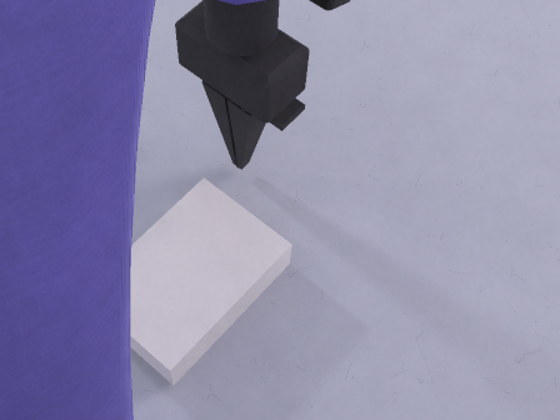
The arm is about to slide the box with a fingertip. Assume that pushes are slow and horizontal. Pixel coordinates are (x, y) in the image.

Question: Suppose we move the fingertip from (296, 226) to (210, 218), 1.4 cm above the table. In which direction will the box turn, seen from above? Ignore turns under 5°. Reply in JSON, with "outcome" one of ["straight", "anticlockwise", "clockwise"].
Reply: {"outcome": "anticlockwise"}
